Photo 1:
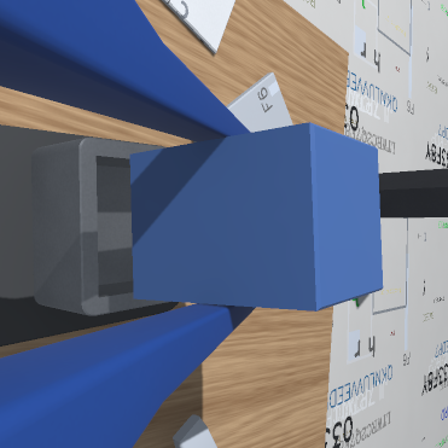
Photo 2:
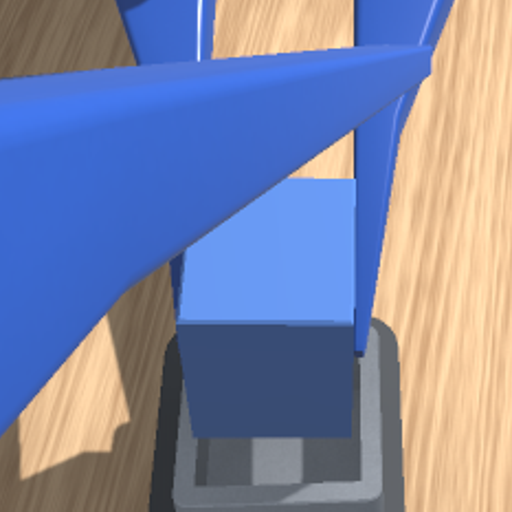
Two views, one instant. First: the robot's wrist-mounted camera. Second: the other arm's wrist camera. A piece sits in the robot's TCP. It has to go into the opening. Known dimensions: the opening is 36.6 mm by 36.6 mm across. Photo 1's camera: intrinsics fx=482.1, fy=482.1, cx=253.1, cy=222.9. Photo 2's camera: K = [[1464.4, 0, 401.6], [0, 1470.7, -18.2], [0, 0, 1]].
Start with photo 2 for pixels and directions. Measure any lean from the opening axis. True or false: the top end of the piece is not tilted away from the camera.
True

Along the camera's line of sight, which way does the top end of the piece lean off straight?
Toward the camera

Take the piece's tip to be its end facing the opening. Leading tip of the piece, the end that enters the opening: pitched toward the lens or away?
Away

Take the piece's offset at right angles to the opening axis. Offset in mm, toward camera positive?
-2.4 mm

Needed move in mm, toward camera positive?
2.4 mm
